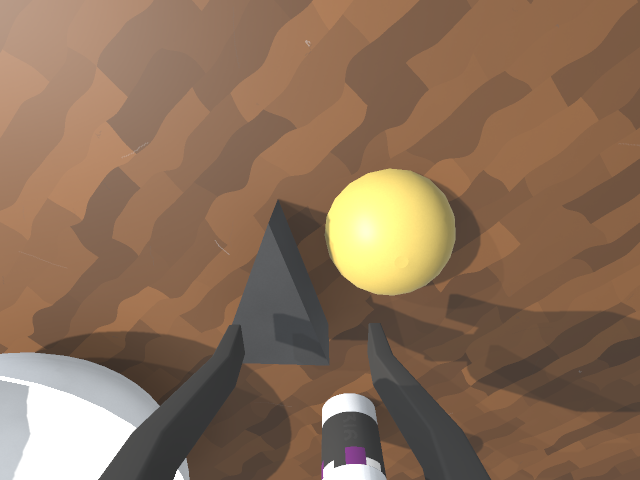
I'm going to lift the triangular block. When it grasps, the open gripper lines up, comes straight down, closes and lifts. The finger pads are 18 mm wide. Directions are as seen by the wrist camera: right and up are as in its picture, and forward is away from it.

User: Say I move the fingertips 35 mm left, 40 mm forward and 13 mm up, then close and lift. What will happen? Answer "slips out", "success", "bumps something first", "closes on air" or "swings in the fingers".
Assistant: bumps something first

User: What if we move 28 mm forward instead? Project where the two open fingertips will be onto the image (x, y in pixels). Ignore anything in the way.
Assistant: (255, 324) and (361, 323)

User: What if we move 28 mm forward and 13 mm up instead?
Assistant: (254, 300) and (359, 299)

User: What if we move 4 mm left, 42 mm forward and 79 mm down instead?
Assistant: (253, 448) and (351, 448)

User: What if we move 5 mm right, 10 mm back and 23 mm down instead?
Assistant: (249, 398) and (383, 397)

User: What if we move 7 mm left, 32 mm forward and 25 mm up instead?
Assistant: (243, 278) and (347, 277)

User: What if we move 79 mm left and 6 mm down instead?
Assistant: (76, 351) and (200, 350)

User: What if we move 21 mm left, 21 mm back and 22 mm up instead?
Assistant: (180, 300) and (324, 298)
